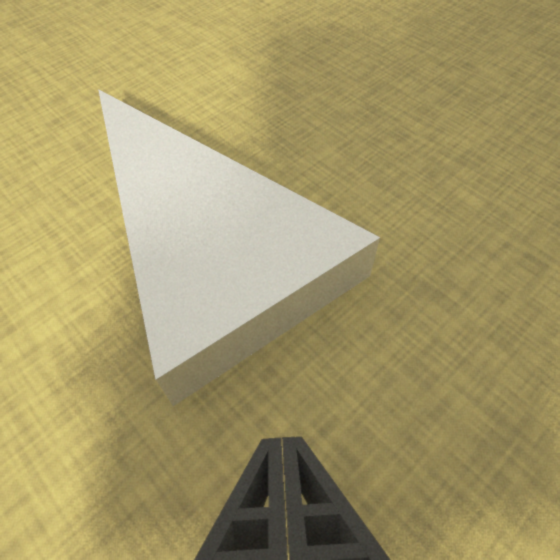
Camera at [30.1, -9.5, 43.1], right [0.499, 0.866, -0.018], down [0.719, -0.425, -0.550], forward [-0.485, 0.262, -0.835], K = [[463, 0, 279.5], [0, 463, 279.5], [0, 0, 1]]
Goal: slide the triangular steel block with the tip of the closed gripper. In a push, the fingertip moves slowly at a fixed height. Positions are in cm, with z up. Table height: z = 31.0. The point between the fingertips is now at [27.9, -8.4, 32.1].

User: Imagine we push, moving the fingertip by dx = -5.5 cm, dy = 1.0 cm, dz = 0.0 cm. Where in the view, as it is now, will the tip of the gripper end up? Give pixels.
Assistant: [219, 267]

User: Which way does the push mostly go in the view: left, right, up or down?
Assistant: up

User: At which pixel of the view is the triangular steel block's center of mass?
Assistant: [208, 234]

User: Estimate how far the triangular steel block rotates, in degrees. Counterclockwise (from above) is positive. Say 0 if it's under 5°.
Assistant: 0
